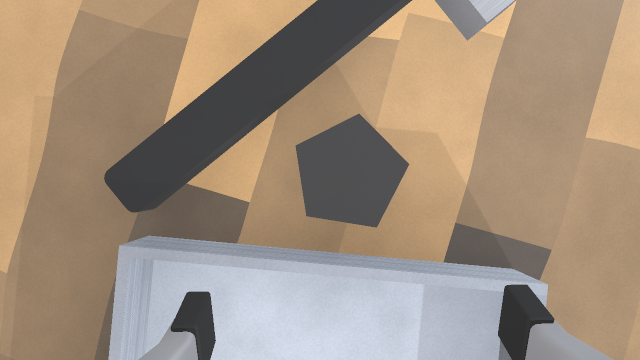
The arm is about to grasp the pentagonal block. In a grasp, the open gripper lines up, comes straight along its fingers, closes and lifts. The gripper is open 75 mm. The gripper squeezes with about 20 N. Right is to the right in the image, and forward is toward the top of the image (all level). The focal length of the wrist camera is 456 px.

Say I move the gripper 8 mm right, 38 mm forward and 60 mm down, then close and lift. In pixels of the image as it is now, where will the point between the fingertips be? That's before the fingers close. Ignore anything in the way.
(363, 171)

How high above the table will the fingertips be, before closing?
14 mm

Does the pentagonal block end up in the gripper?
Yes

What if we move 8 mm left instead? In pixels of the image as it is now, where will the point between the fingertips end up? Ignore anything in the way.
(327, 313)

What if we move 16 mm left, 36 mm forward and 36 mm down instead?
(299, 177)

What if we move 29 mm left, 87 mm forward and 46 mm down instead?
(267, 37)

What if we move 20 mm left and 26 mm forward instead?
(280, 214)
